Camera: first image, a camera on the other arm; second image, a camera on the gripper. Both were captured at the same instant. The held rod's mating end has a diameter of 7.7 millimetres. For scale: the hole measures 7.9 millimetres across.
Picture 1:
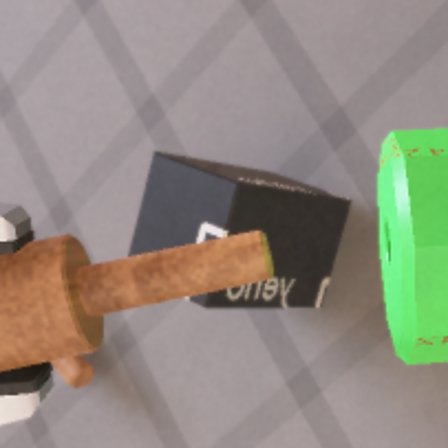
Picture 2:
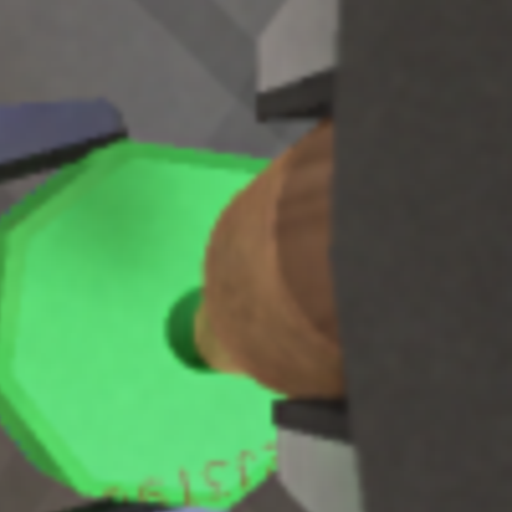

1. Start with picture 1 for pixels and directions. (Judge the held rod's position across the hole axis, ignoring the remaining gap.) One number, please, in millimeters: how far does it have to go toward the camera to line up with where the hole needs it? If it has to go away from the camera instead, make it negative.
-1.6 mm

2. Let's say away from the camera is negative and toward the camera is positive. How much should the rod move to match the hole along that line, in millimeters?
-1.6 mm

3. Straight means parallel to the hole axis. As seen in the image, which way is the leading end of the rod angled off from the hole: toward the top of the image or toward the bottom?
top

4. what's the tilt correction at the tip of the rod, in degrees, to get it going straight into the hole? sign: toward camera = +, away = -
-2.0°
